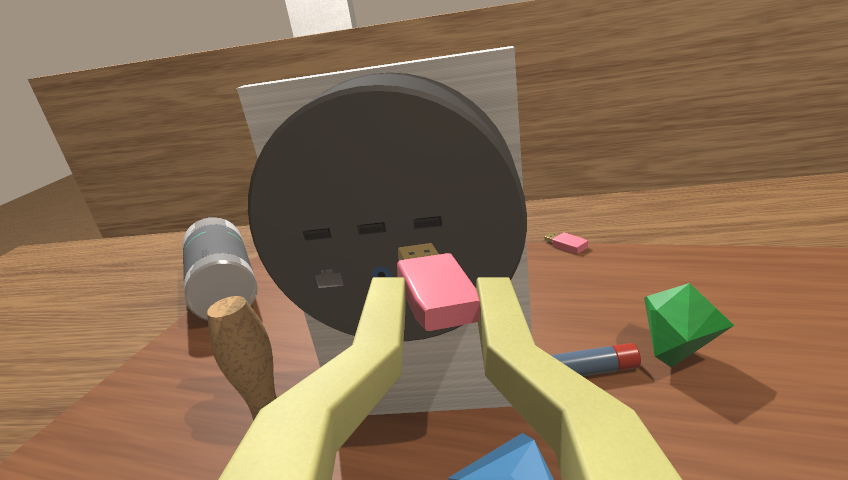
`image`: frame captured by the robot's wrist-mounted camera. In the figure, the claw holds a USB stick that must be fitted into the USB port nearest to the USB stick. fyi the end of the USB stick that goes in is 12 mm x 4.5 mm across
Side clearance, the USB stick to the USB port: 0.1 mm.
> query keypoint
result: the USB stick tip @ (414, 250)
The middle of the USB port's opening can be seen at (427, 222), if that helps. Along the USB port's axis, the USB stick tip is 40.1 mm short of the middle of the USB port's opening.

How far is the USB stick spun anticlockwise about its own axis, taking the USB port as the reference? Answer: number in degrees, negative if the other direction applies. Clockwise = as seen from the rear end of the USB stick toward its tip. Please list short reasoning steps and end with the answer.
Across its tip, its midline runs from (397, 253) to (431, 248)
Matched to the USB port, that would run from (398, 255) to (431, 246)
So it's rolled about 8° clockwise
Final answer: -8
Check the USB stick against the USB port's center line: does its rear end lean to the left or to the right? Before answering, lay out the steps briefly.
Tip at (414, 250)
30 mm back along its center line: (441, 296)
If it were straight, that would be at (406, 298)
The difference has a component of 34.3 px to the right
At about 3.43 px/mm, that's 34.3 / 3.43 = 10.0 mm
Its rear end leans asin(10.0 / 30) = 19° that way, so its tip points to the left
Final answer: right
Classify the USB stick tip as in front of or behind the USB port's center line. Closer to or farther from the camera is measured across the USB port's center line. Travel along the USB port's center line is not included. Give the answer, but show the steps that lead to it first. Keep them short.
Tip at (414, 250), USB port at (427, 222)
Gap along the axis ≈ 40.1 mm
Pushed straight in, it lands at (422, 206)
Its miss has a component of 15.4 px toward the viewer
Scale that way ≈ 2.18 px/mm
Offset = 15.4 / 2.18 = 7.1 mm
Final answer: in front
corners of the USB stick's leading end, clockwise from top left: (397, 247), (431, 242), (431, 253), (398, 258)
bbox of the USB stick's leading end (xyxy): [397, 242, 431, 258]
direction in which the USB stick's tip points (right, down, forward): [-0.28, -0.43, 0.86]
